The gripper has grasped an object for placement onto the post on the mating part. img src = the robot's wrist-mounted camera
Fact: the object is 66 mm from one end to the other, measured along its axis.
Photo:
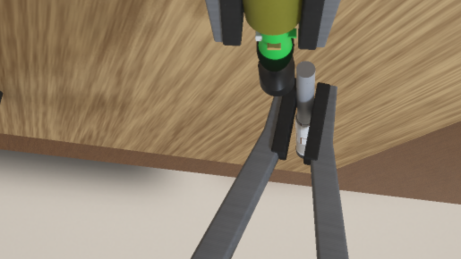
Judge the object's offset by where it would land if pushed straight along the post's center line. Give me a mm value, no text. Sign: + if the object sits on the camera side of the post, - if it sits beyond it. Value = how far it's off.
5.0
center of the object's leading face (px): (277, 81)
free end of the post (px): (305, 69)
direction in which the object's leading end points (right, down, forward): [0.01, 0.54, 0.84]
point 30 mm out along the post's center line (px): (306, 28)
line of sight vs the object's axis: 28.4 deg
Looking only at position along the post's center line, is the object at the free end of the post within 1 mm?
yes
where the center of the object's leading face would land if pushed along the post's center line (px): (277, 81)
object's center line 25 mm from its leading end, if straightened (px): (274, 48)
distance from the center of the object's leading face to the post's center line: 12.5 mm
